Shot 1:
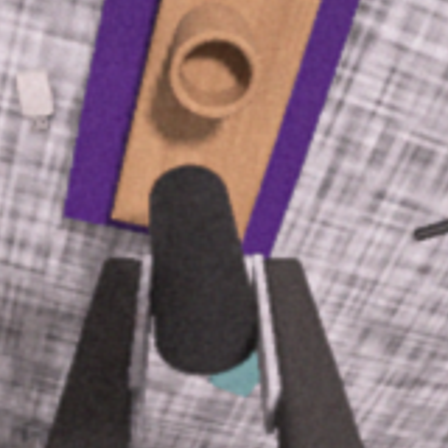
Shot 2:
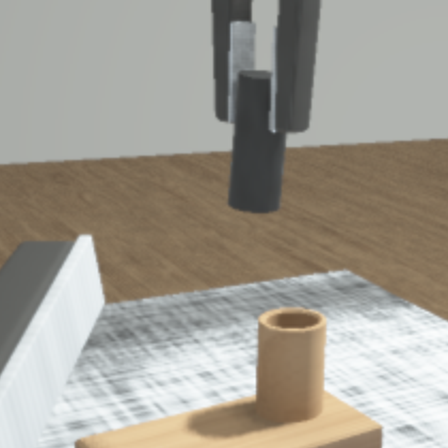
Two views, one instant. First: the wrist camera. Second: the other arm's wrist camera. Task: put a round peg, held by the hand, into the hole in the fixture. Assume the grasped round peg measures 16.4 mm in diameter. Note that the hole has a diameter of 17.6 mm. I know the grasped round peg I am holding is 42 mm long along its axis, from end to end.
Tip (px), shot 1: [188, 200]
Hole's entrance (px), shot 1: [215, 76]
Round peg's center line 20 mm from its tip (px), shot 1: [196, 255]
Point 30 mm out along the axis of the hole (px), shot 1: [219, 124]
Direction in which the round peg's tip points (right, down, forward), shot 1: [-0.08, -0.48, 0.87]
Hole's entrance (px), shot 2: [292, 318]
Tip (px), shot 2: [253, 205]
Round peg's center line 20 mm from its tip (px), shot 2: [259, 144]
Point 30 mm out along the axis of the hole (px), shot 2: [295, 230]
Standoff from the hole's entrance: 39.1 mm
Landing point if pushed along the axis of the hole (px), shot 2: [250, 323]
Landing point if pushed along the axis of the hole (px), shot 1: [190, 124]
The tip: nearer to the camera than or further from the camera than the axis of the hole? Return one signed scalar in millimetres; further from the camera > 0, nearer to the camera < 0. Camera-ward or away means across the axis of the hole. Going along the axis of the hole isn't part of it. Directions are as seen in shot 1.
+12.6
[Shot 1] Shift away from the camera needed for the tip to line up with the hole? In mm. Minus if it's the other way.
-12.6
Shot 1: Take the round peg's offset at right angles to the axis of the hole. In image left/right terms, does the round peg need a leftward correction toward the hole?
No
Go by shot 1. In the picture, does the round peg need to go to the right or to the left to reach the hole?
It needs to go to the right.
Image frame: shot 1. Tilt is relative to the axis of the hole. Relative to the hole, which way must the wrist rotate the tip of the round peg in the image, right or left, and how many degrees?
Right, 4 degrees
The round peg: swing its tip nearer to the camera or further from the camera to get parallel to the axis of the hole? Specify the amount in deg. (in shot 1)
0 deg
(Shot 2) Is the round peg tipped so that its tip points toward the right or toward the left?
Its tip points toward the left.
